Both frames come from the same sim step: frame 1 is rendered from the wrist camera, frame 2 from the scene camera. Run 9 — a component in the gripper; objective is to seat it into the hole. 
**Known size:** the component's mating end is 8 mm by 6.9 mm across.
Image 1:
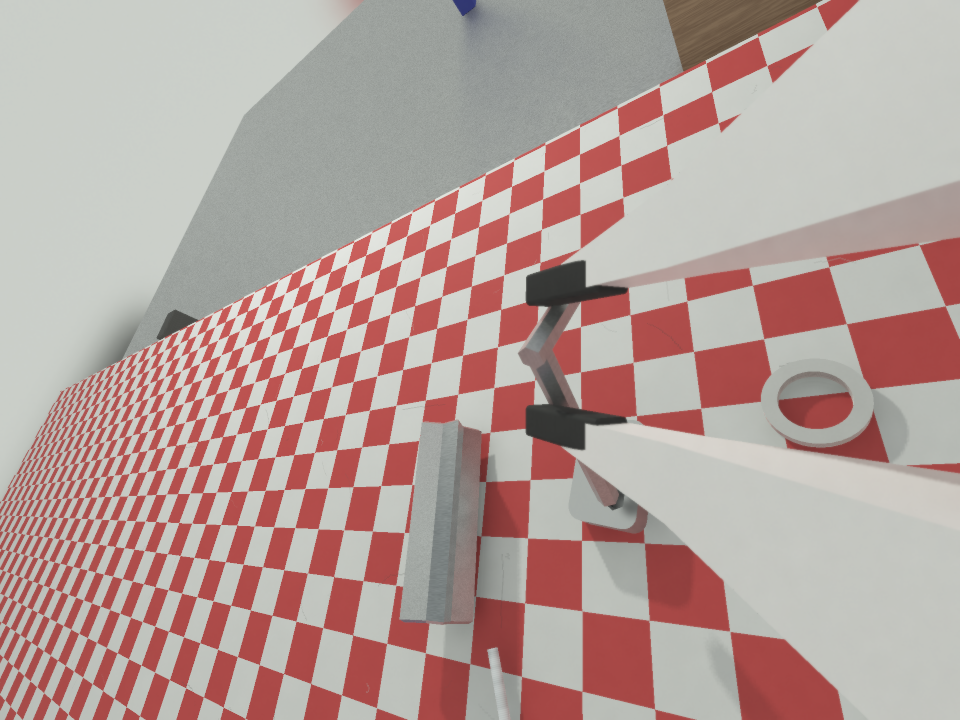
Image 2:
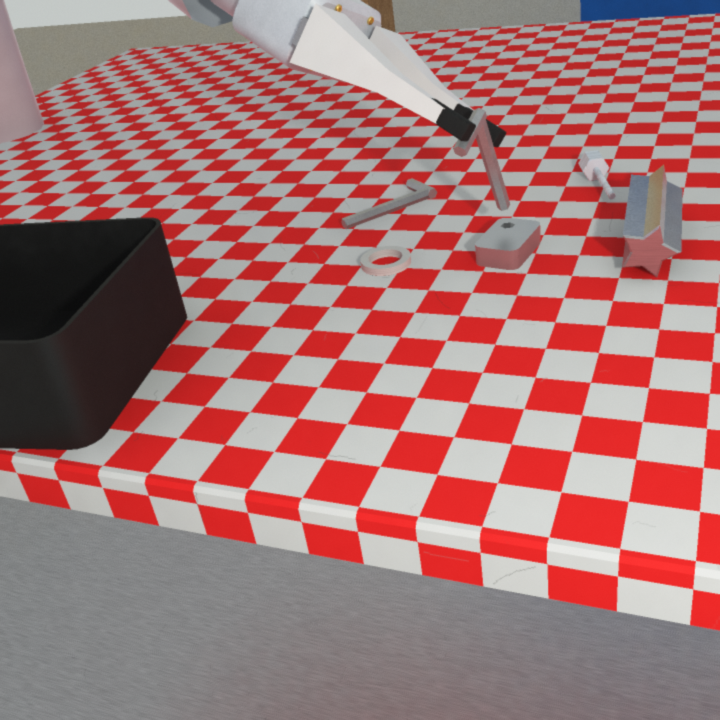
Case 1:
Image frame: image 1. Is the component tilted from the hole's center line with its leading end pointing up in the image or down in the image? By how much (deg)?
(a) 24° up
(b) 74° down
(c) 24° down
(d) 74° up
c

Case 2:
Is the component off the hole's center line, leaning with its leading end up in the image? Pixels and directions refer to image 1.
No

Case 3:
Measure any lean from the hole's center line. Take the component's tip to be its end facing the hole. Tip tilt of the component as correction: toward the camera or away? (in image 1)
As correction, the tip should be tilted 8° away from the camera.

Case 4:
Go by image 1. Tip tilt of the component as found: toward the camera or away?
As found, the tip is tilted 8° toward the camera.

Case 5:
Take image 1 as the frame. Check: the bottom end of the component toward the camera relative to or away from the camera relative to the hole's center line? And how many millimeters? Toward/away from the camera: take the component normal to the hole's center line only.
Toward, 2.7 mm

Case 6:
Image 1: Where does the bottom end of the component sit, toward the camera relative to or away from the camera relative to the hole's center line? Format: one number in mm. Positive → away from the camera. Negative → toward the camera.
-2.7
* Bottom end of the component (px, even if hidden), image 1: (608, 498)
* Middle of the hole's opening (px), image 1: (614, 498)
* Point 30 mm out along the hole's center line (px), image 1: (581, 482)
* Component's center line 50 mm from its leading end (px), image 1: (561, 401)
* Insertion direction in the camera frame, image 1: [0.57, 0.40, 0.71]
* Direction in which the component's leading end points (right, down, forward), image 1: [0.43, 0.75, 0.50]
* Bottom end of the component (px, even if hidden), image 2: (504, 206)
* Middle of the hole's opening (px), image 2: (507, 225)
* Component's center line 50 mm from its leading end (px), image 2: (486, 146)
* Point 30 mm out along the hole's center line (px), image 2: (505, 178)
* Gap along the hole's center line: 11.5 mm
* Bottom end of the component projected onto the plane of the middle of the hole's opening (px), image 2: (504, 224)
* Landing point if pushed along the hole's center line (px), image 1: (619, 503)

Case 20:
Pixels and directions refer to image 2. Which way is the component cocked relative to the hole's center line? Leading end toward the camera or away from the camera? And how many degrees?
Away, 23°

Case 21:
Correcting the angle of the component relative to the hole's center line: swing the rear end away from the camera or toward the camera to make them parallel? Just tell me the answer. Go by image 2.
Away

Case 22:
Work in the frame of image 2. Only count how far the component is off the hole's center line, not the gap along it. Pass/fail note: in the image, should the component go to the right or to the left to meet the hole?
To the right

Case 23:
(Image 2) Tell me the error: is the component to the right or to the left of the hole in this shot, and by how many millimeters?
To the left, 1.7 millimeters
